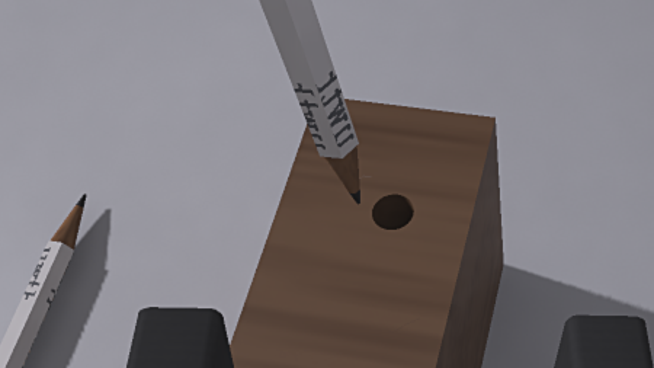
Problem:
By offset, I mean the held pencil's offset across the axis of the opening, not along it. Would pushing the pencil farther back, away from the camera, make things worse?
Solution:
No
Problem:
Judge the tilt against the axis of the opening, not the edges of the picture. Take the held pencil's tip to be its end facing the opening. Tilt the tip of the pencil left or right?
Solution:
Left
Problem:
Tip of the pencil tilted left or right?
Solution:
Right
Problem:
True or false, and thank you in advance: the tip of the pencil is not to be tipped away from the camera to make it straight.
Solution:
False
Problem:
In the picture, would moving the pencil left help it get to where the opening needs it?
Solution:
No
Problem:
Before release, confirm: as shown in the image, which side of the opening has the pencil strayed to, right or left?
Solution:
Left
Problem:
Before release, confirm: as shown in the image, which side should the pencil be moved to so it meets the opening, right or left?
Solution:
Right
